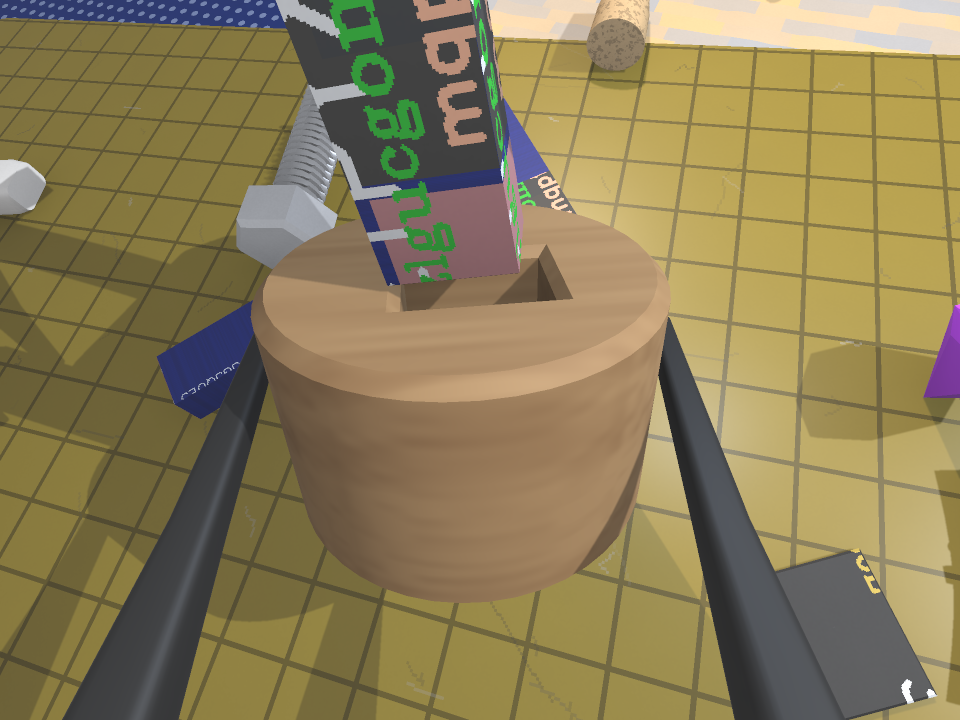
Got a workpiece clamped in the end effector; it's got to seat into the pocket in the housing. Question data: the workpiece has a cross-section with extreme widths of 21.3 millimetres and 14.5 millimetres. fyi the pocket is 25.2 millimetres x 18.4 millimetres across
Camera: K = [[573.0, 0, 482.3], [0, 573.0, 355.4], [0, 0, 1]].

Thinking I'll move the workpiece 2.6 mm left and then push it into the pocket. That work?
Not yet. That move goes the wrong way. Swing the workpiece's back end 10° right and 11° farther from the camera, pivoting on its tip. Roll it 12° counterclockwise, as seen from its back end. Move the workpiece 2.6 mm right. Then guide it straight in.
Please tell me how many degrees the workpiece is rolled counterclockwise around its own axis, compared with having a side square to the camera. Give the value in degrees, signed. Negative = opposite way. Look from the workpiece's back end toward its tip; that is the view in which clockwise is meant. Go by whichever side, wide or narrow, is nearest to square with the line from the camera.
-16
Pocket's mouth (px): (474, 274)
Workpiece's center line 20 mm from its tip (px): (426, 136)
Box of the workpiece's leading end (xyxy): [387, 221, 523, 286]
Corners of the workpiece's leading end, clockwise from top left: (404, 235), (523, 221), (519, 273), (387, 286)
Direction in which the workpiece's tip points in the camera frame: [0.19, 0.70, 0.69]
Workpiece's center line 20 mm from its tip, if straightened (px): (450, 124)
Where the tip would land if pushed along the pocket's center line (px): (459, 276)
